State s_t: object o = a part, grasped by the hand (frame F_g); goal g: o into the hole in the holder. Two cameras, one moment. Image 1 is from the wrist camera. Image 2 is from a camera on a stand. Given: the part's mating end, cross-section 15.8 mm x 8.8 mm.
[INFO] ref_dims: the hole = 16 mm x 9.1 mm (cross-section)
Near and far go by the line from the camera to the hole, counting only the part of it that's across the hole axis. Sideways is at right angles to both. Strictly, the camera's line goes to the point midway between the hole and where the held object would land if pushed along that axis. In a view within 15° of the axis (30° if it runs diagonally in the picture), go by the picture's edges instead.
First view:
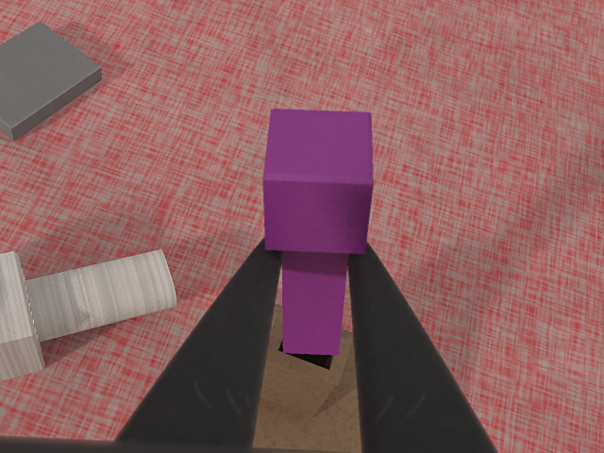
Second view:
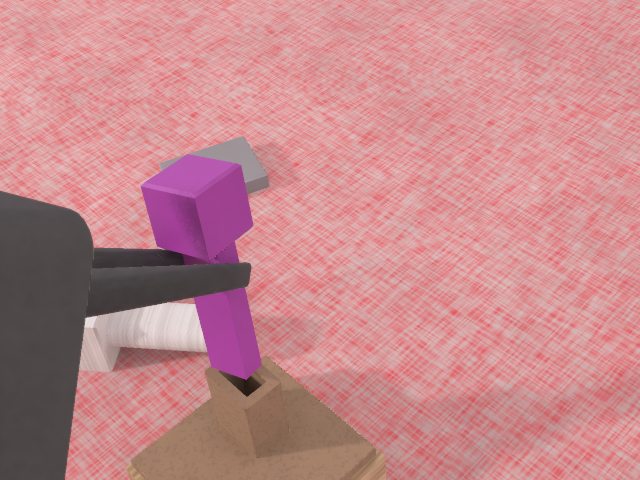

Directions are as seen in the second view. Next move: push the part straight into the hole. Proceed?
No. Swing the part's rear end 15° towards the camera, pivoting on its bottom. Roll it 14° clockwise, as seen from its rear end. Move the part 1 mm right and 1 mm away from the camera. Then push it straight in.
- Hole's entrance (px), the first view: x=308, y=346
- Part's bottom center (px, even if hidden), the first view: x=311, y=342
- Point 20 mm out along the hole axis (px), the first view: x=323, y=319
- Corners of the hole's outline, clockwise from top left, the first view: x=287, y=323, x=337, y=342, x=329, y=370, x=278, y=350
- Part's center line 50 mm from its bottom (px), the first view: x=316, y=226
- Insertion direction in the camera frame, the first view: [-0.19, 0.51, 0.84]
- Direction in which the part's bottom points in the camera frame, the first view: [-0.01, 0.66, 0.75]
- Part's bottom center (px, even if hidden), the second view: x=237, y=367
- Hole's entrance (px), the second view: x=242, y=376
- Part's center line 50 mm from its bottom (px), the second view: x=208, y=246
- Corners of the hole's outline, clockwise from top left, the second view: x=218, y=371, x=237, y=356, x=266, y=381, x=246, y=397
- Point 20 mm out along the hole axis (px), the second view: x=234, y=341
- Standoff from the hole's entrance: 6 mm
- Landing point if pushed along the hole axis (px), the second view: x=239, y=378
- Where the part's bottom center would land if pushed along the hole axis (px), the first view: x=307, y=350
